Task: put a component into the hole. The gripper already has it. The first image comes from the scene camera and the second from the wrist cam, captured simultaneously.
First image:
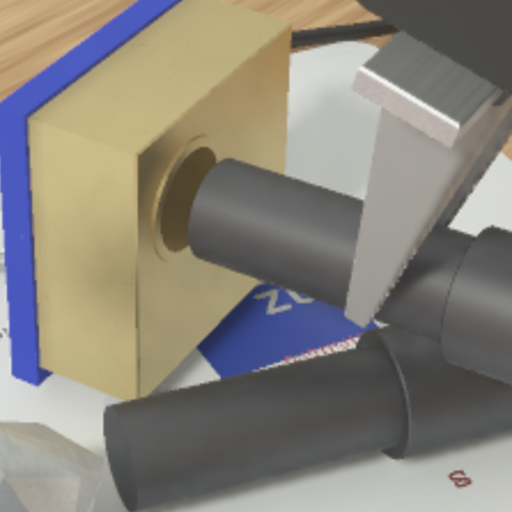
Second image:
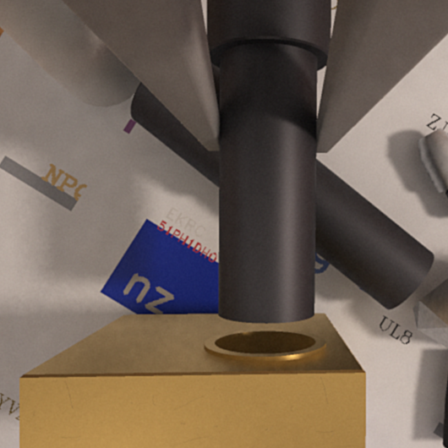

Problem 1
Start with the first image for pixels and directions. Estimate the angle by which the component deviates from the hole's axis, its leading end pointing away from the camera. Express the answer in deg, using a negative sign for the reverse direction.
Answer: 1
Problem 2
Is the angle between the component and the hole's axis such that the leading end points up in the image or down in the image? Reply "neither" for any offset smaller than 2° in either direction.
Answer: neither
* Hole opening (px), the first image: x=190, y=199
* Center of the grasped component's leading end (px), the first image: x=216, y=208
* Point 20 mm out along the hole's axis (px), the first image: x=258, y=223
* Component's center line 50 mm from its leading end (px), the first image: x=392, y=267
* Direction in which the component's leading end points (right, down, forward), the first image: [-0.86, -0.29, 0.42]
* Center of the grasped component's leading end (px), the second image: x=266, y=313
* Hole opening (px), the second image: x=265, y=341
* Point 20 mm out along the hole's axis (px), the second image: x=265, y=270
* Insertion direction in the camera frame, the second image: [0.00, 1.00, 0.00]
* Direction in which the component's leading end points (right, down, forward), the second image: [-0.01, 1.00, 0.02]
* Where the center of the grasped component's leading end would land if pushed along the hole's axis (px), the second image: x=266, y=341
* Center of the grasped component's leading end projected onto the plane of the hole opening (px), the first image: x=189, y=199
